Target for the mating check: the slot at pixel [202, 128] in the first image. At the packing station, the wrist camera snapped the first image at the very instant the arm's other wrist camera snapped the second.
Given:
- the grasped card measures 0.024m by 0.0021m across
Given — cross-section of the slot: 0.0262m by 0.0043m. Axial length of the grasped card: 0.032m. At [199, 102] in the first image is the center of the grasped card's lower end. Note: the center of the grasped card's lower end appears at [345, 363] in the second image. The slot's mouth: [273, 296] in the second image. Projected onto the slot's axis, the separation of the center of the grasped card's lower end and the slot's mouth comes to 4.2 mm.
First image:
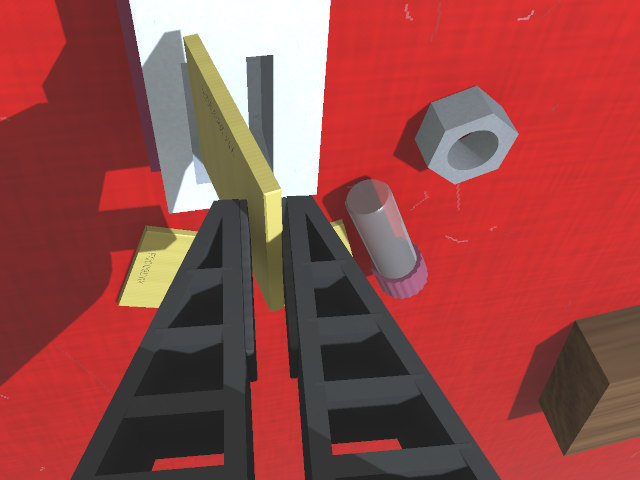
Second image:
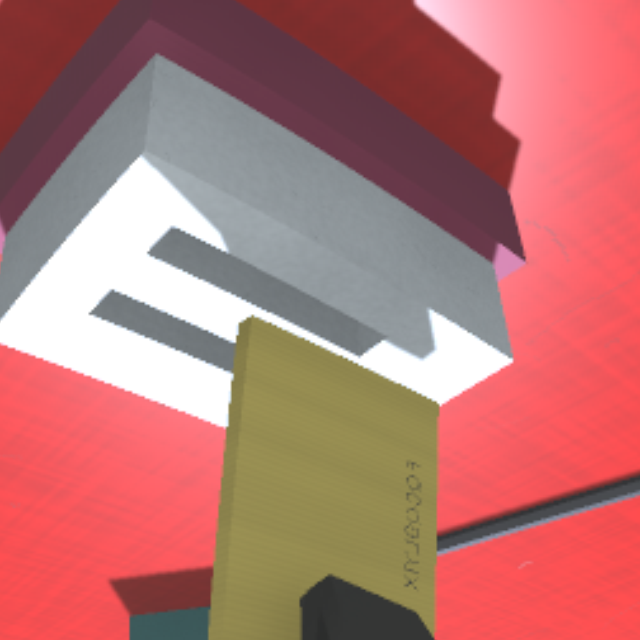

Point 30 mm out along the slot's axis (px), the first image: [227, 271]
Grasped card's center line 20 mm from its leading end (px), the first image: [243, 192]
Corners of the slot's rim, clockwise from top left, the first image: [180, 63], [209, 60], [220, 181], [196, 184]
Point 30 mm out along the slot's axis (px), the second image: [288, 585]
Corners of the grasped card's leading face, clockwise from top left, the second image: [238, 322], [252, 313], [438, 401], [424, 407]
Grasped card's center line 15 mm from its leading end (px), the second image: [337, 506]
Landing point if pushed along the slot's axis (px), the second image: [342, 330]
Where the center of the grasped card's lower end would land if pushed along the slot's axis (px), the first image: [196, 85]
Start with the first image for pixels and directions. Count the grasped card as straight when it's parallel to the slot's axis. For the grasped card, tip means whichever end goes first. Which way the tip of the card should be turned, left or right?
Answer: It should be turned to the right.
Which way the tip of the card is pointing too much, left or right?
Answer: It points too much to the left.
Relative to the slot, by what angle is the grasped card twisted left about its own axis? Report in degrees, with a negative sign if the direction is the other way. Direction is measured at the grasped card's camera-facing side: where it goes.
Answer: 2
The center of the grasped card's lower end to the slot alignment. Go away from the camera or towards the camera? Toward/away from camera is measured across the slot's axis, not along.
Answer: Away
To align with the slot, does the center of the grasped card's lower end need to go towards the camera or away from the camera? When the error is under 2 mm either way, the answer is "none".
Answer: Away
